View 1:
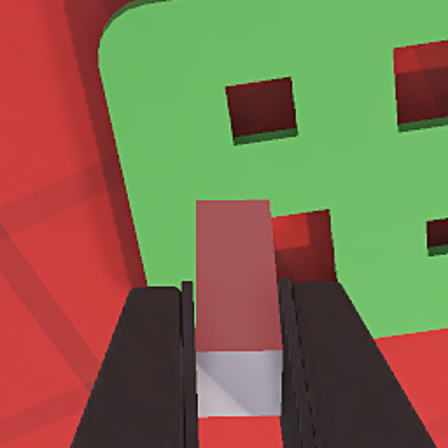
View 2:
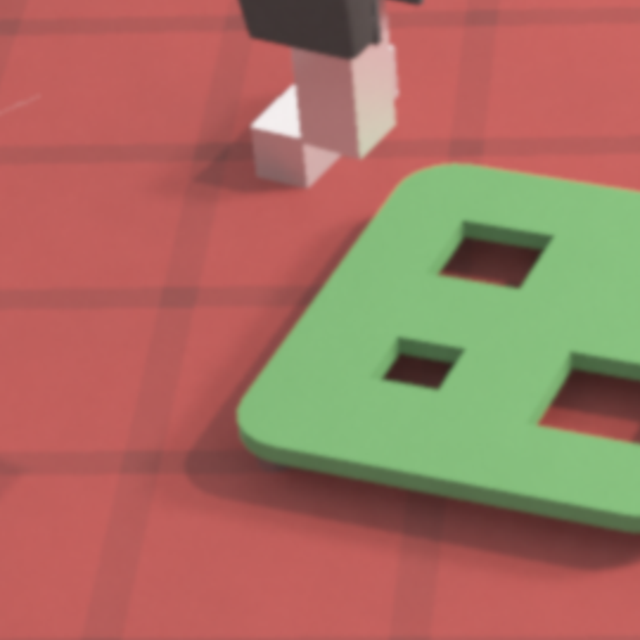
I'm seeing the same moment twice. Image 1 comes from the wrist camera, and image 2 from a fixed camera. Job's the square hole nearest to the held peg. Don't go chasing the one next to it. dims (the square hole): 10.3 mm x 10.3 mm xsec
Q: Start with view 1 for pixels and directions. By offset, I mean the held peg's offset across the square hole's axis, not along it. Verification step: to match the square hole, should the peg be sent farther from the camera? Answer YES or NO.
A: YES
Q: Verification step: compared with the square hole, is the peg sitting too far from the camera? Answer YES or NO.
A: NO
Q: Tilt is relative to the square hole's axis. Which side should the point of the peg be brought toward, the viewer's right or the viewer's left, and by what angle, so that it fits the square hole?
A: The viewer's left, 2°
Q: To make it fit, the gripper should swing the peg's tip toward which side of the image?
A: Left
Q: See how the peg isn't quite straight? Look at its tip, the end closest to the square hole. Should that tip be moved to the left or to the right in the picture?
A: Left
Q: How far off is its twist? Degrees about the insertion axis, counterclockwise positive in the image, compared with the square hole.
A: -8
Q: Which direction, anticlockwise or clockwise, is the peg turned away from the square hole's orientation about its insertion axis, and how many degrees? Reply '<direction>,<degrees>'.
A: clockwise,8
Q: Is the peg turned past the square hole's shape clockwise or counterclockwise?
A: clockwise
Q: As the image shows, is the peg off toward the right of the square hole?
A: No
